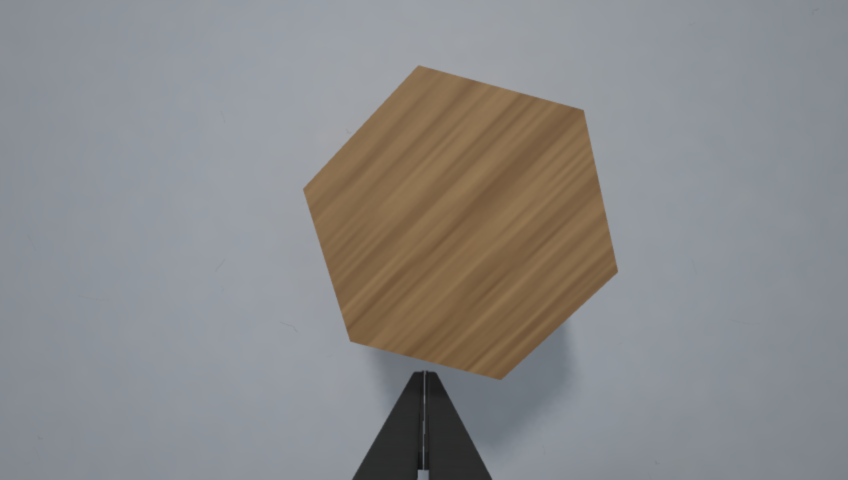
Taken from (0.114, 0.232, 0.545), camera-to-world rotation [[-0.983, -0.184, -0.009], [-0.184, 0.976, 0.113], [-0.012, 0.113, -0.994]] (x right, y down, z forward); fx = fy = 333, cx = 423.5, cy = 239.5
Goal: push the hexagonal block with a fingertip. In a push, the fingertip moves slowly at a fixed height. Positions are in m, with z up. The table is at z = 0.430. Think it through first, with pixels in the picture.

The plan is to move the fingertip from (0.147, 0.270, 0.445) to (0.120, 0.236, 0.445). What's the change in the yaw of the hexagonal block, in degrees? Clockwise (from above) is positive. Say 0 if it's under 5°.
Center of mass: (455, 225)
Path: (302, 304) to (405, 211)
Looking along the push, its line passes 0.013 m left of the center of mass.
Pushing on the left turns it clockwise.
Answer: 17
